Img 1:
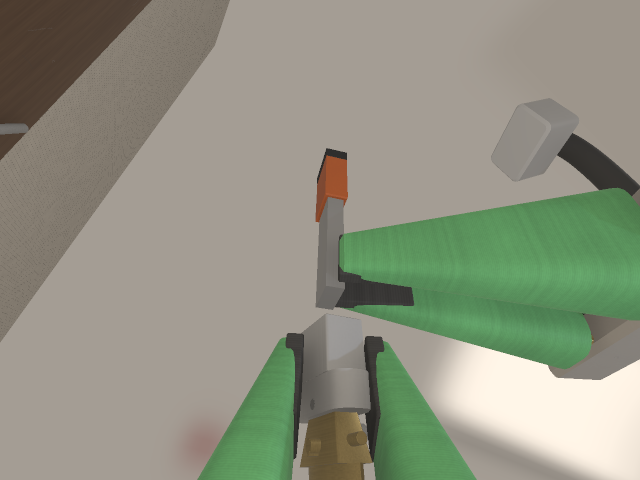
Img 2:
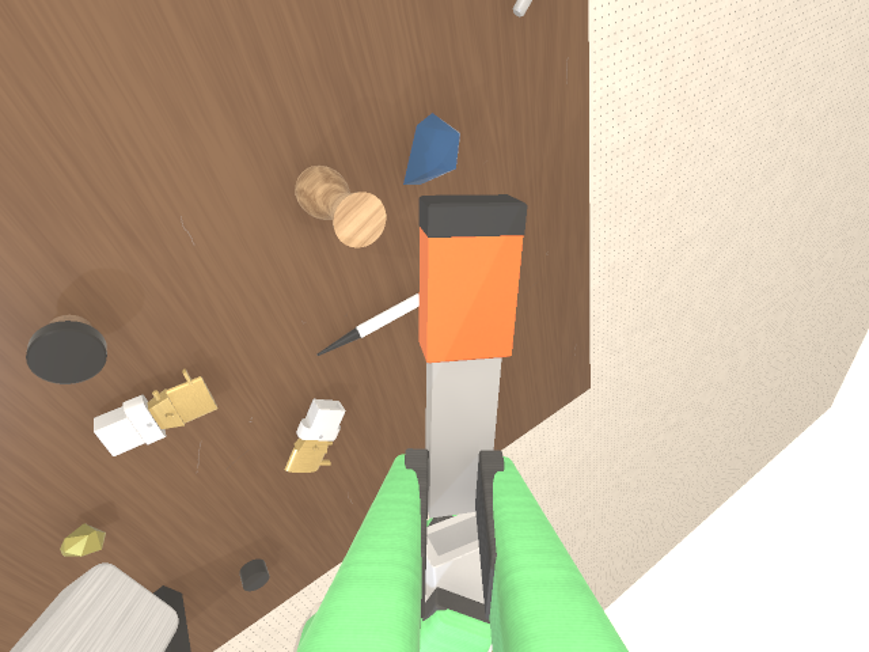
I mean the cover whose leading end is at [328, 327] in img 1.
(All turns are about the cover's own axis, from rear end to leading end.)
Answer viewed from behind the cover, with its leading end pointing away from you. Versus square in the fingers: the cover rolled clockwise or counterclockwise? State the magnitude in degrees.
25° clockwise
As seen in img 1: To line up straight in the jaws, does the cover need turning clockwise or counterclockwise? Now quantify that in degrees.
25° counterclockwise
